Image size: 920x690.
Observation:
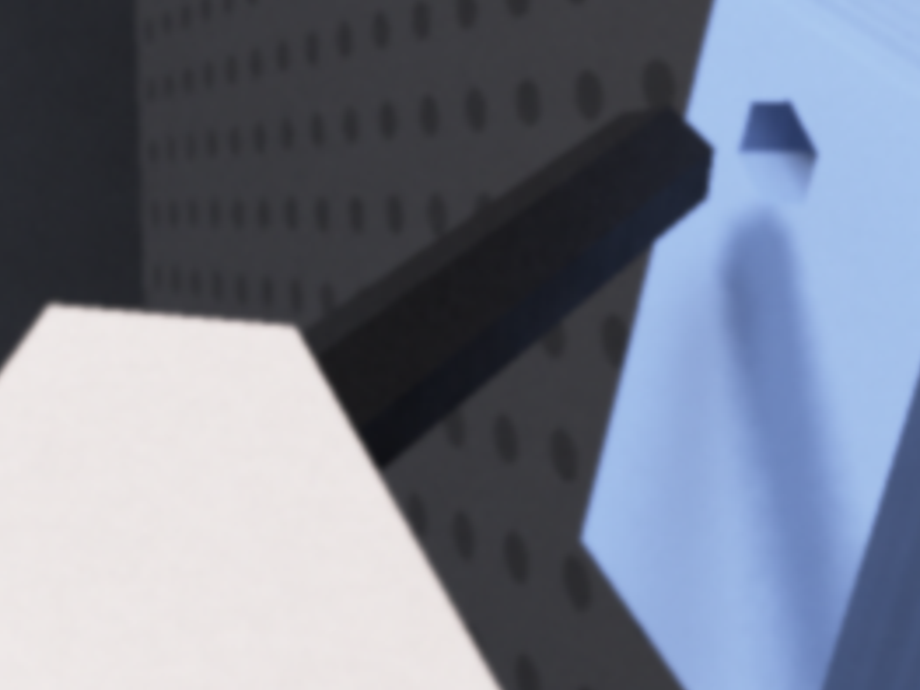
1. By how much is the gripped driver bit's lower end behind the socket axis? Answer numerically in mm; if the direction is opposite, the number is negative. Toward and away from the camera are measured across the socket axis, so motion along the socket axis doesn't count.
0

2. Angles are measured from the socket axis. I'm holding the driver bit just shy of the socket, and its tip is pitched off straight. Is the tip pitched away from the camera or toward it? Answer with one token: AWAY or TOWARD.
AWAY

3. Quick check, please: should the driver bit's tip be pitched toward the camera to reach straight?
Yes

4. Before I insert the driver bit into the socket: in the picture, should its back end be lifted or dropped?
Lifted

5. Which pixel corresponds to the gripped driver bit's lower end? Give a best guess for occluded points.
[667, 152]

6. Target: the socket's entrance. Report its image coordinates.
[776, 153]

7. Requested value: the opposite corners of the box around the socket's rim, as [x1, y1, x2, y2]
[739, 100, 816, 206]

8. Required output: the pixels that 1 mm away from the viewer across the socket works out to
9.7

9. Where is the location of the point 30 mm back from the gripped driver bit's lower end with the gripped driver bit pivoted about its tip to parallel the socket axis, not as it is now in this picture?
[256, 153]

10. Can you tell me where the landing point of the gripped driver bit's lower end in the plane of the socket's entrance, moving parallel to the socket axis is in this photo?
[777, 152]

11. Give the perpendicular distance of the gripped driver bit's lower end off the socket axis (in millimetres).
0 mm
